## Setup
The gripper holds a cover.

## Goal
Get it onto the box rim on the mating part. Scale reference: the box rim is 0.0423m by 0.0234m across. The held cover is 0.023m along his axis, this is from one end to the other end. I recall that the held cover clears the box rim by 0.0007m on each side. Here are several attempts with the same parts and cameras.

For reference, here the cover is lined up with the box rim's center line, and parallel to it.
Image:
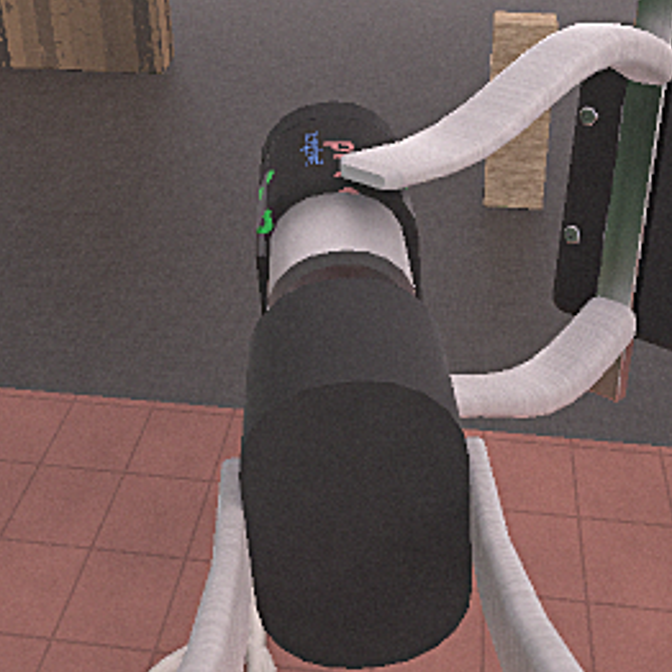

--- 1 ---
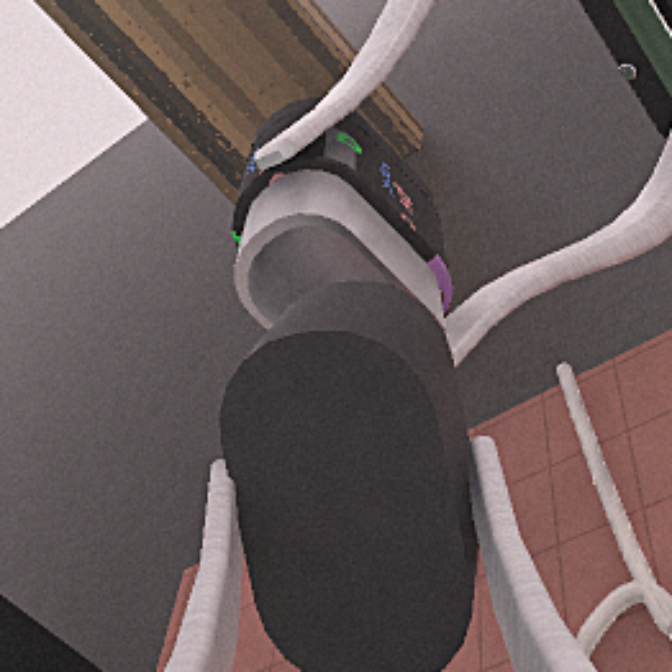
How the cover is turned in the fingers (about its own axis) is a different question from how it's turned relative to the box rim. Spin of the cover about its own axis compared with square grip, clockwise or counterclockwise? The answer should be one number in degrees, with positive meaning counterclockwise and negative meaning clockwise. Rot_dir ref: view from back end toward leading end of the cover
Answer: 7
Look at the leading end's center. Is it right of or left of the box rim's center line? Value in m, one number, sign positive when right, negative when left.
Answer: 0.0046
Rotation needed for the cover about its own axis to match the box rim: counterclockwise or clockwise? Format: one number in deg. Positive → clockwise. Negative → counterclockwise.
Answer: -29
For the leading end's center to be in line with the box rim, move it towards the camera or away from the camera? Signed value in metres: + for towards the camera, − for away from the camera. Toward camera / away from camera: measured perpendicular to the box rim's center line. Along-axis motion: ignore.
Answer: 0.0054
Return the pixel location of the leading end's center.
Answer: (373, 435)
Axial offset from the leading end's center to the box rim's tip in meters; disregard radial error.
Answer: 0.0252 m

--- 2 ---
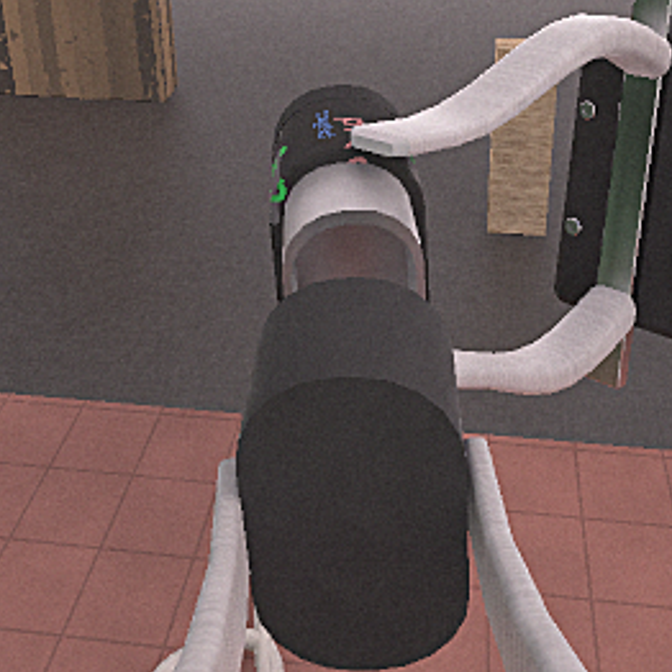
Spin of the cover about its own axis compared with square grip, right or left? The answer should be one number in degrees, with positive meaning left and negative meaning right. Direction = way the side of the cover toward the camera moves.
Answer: 0
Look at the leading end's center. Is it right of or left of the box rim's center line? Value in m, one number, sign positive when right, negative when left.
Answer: -0.0010
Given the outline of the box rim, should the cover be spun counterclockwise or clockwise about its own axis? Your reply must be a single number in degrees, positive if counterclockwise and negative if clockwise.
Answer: 0
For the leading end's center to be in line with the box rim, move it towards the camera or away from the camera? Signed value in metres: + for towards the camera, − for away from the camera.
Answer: 0.0024
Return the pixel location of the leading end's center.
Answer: (359, 415)
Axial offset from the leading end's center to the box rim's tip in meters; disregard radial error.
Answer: 0.0203 m

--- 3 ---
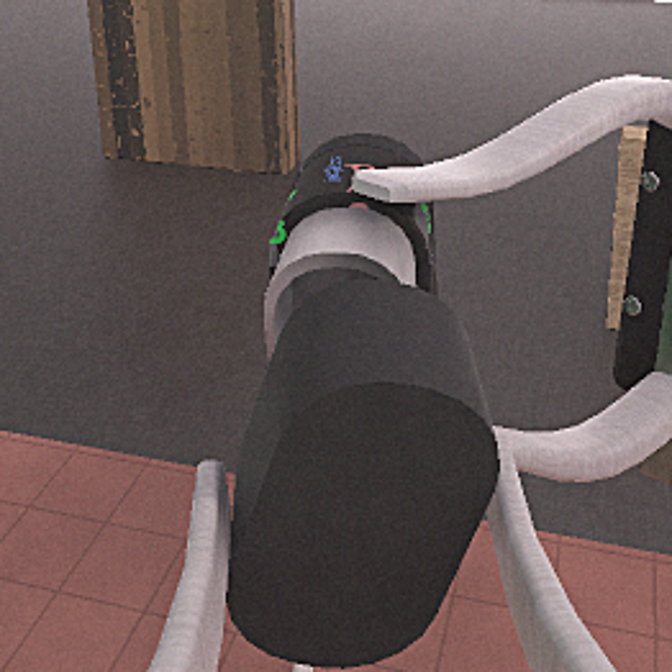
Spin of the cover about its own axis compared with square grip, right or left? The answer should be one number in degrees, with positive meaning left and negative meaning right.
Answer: -22
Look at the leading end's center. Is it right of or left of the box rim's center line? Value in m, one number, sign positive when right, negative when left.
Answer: 0.0025
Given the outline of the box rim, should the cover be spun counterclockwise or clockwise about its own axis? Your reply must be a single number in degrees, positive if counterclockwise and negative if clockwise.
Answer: 22
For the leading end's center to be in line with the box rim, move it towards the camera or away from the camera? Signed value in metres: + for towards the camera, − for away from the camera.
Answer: -0.0006
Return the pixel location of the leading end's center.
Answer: (350, 414)
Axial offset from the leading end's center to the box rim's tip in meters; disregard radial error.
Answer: 0.0110 m

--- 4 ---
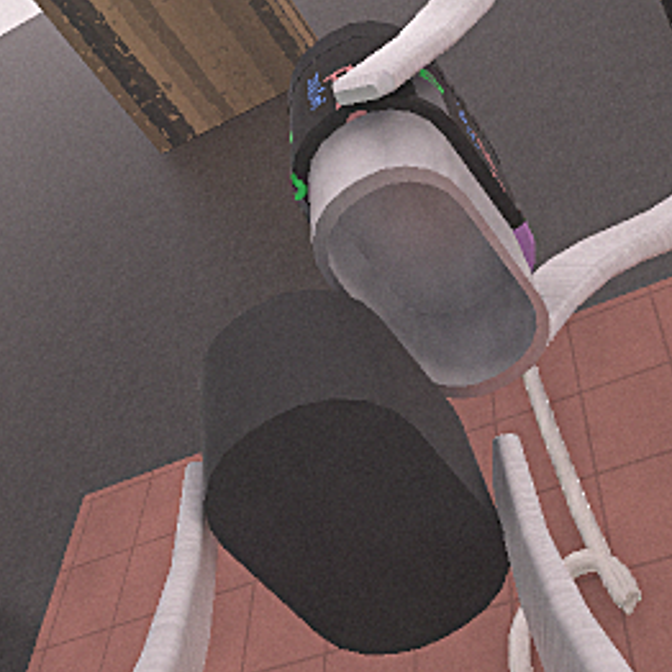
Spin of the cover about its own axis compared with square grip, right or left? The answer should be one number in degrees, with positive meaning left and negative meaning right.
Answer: 29
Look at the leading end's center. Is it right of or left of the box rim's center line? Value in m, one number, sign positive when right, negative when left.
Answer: -0.0169
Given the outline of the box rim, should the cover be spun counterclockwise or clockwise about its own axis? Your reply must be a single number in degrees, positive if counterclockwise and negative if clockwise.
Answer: 1
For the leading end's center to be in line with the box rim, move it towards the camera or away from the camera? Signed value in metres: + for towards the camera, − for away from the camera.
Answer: 0.0173
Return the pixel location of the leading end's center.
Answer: (337, 412)
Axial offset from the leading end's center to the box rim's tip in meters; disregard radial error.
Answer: 0.0022 m
